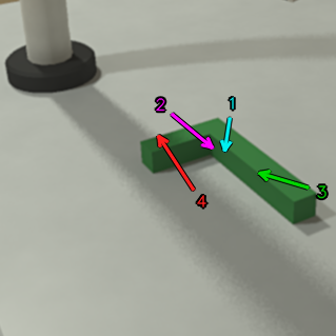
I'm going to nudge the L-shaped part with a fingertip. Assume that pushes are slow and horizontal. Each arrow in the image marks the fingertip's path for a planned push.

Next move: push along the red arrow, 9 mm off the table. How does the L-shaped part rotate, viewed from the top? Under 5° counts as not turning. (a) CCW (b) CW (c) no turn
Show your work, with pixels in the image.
The push goes from (193, 189) to (158, 136).
In the image, it goes mostly up.
The center of mass is at (229, 161).
The push's line passes left of the center of mass.
Pushing up, left of the center of mass, turns it clockwise.
Answer: b
